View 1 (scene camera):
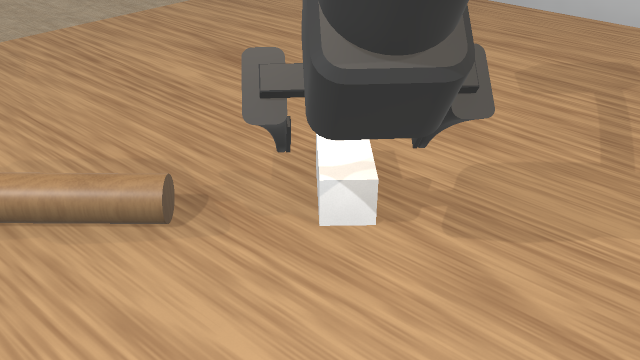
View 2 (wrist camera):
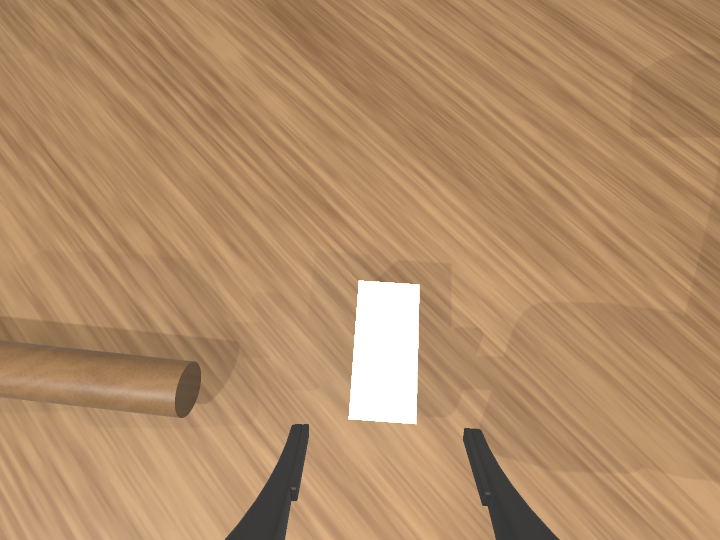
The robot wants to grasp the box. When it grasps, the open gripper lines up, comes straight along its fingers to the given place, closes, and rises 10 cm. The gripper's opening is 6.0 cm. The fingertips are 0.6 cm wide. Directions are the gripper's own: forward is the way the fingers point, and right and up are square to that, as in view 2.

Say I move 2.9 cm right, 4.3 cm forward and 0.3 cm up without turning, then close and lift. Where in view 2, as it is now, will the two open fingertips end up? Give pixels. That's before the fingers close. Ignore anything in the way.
(379, 360) and (502, 363)

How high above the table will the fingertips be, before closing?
1.8 cm

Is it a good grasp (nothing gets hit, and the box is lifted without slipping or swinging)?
No.

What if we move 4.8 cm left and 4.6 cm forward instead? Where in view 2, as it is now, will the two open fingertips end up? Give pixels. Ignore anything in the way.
(225, 358) and (344, 361)

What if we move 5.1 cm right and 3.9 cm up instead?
(450, 345) and (622, 349)

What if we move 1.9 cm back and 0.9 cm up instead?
(300, 449) and (479, 453)

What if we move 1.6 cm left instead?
(267, 428) and (421, 431)
